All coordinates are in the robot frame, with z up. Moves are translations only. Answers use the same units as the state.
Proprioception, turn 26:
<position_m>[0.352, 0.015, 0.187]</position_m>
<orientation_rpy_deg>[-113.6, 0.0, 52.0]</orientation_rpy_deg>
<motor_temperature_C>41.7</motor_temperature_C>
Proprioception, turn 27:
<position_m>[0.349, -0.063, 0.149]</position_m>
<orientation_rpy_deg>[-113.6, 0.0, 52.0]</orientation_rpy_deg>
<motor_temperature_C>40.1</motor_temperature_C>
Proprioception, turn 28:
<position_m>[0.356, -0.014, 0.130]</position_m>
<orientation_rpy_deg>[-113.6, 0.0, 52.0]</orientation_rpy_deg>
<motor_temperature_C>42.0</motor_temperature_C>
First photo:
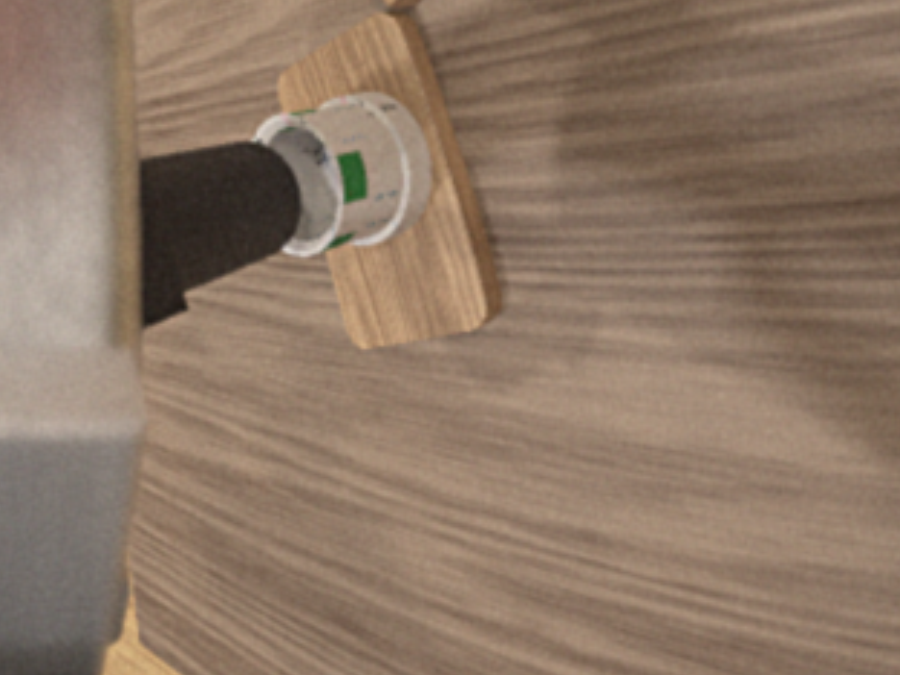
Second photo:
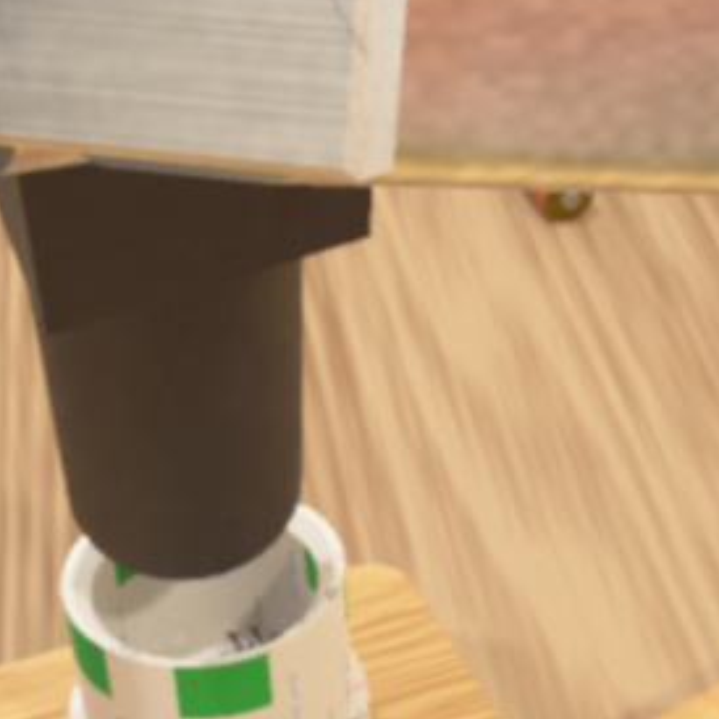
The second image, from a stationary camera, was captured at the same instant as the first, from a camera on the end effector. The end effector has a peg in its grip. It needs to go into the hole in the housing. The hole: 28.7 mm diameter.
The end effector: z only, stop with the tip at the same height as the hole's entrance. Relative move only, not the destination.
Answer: [0.000, 0.000, -0.016]
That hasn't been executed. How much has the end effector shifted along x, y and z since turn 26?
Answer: [0.004, -0.029, -0.057]
